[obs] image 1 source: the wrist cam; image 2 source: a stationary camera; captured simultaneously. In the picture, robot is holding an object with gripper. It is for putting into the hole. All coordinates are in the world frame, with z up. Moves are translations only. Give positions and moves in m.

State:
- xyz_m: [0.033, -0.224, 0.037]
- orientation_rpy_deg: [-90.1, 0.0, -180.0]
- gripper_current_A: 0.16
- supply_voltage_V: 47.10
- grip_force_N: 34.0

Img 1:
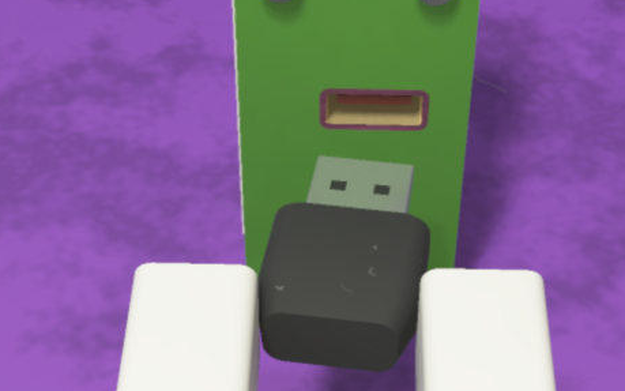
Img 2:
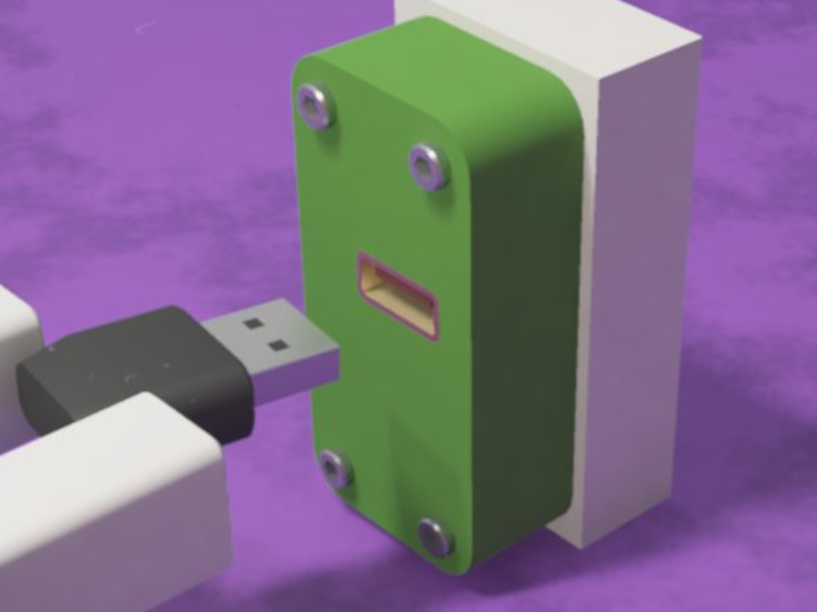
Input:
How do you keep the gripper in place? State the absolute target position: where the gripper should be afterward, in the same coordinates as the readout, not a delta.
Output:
[0.033, -0.224, 0.037]
